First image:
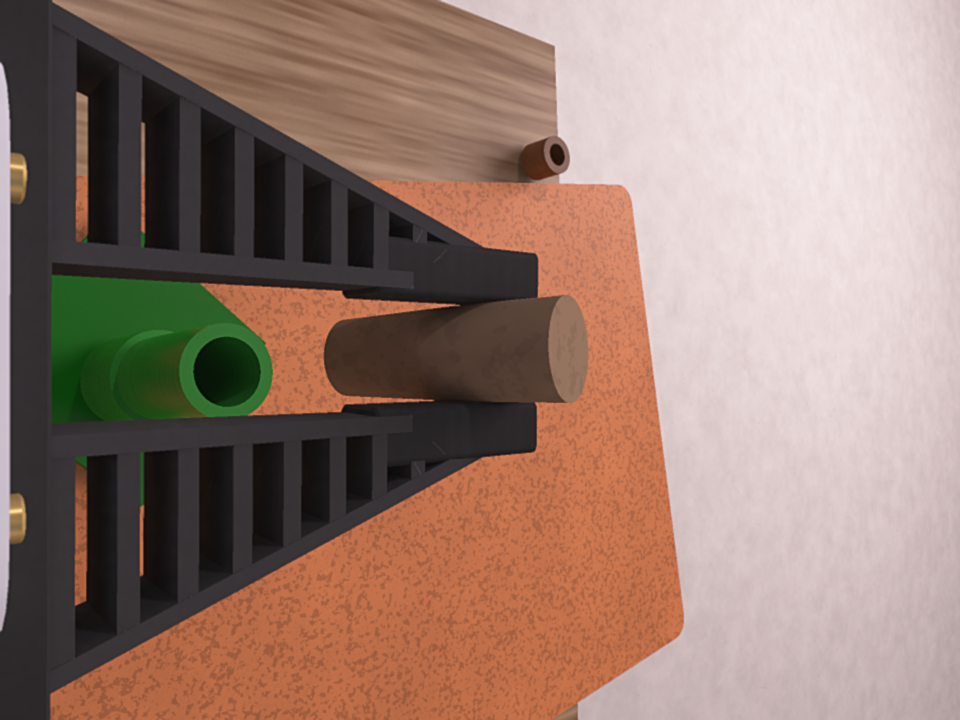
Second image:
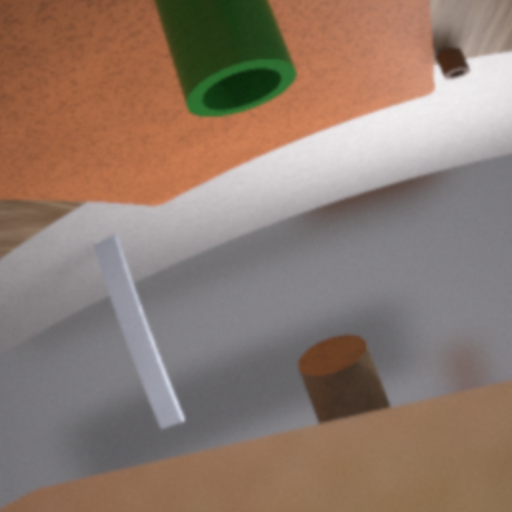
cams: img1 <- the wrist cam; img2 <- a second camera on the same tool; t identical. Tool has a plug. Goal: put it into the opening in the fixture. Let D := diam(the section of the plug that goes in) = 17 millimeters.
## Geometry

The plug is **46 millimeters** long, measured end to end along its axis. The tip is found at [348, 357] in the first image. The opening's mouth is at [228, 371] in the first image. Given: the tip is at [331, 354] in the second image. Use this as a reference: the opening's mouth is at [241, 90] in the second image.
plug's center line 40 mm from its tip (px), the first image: [538, 350]
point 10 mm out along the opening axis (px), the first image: [245, 370]
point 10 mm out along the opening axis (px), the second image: [255, 127]
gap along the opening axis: 62 mm
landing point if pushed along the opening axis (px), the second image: [238, 84]
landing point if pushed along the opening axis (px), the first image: [214, 370]

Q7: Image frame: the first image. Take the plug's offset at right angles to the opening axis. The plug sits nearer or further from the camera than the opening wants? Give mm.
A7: Nearer, 3 mm.

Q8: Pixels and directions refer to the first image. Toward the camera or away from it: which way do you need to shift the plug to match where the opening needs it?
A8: Away

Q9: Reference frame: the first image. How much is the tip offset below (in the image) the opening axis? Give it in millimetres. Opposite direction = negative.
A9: -1

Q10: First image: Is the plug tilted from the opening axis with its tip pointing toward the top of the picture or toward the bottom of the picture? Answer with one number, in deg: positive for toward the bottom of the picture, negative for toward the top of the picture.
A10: -2.7

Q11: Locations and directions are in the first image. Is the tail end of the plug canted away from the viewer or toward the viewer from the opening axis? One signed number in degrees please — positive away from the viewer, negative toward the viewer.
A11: +20.3

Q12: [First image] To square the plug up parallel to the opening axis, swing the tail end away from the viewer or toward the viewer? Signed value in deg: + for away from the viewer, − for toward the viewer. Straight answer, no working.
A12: -20.3
